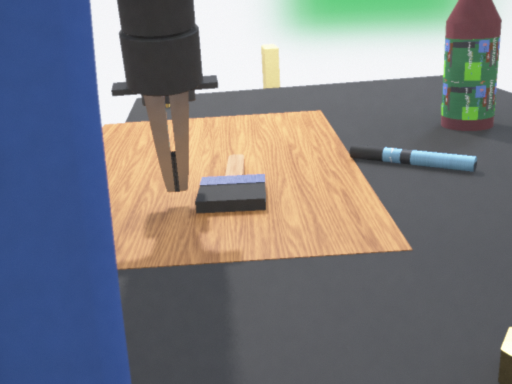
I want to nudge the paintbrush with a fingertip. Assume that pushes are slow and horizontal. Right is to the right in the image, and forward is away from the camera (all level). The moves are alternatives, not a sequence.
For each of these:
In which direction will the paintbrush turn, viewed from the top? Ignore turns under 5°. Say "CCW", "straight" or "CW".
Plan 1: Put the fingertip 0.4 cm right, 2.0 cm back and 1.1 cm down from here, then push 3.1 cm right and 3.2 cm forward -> CCW
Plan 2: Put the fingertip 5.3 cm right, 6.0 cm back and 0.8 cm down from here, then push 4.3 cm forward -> straight
